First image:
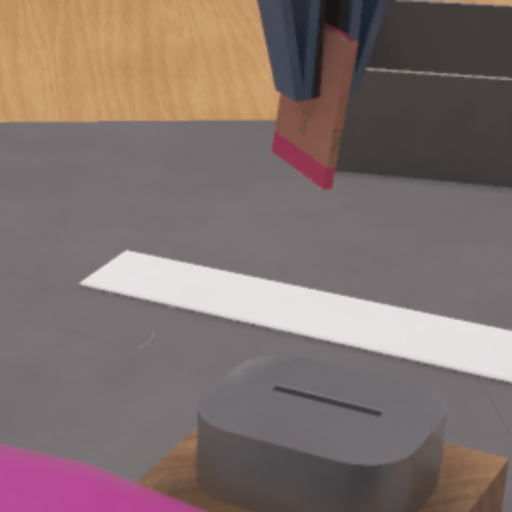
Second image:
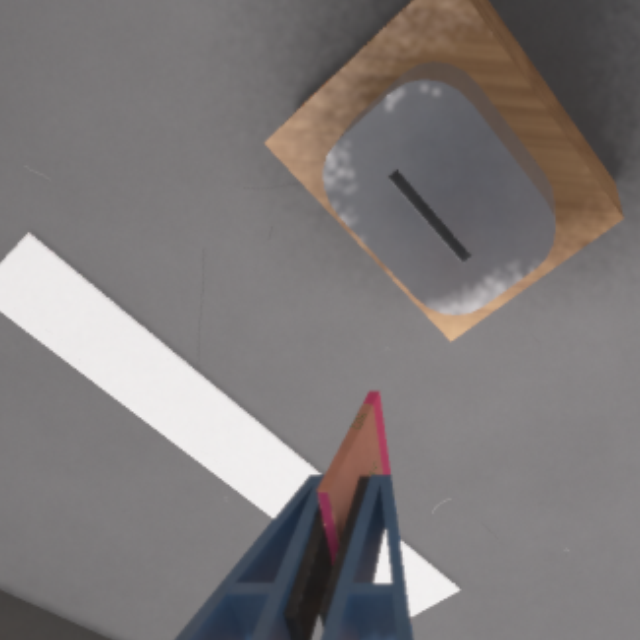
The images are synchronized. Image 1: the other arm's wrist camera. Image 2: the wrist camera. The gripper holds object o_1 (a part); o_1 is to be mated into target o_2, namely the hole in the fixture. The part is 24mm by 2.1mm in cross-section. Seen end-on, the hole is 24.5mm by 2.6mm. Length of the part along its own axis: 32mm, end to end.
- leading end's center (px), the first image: (300, 170)
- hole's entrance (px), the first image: (326, 399)
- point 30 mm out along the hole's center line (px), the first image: (336, 270)
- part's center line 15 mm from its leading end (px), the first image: (311, 103)
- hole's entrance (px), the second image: (431, 218)
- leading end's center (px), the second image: (381, 441)
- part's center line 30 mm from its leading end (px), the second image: (337, 538)
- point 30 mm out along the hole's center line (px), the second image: (413, 276)
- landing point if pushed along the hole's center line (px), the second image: (408, 344)
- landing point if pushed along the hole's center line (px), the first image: (291, 332)
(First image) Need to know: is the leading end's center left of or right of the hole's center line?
left
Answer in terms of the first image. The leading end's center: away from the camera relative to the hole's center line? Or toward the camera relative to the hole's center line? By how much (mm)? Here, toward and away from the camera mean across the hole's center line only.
away, 31.8 mm
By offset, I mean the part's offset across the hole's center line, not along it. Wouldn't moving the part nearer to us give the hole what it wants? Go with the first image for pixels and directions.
Yes
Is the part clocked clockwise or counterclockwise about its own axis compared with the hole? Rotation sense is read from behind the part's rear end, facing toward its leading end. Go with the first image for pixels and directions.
clockwise
